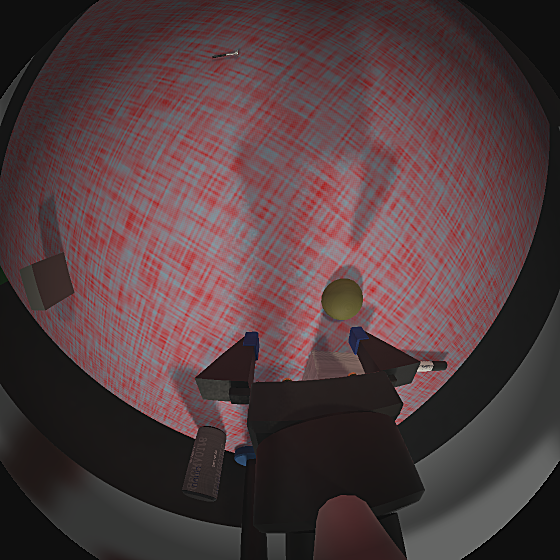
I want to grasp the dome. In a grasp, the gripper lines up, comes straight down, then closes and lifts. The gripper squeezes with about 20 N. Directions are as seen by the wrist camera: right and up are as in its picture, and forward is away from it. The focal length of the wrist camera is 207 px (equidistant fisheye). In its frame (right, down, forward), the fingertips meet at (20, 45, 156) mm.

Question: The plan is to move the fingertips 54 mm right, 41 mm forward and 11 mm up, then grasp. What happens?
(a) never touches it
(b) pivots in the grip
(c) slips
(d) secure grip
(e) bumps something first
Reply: c

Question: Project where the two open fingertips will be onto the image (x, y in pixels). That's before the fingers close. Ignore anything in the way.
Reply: (318, 316) and (384, 312)

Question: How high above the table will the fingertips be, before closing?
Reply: 13 mm

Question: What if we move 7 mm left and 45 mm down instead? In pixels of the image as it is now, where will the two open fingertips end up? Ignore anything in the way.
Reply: (252, 388) and (337, 384)

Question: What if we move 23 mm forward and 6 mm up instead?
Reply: (261, 325) and (341, 321)
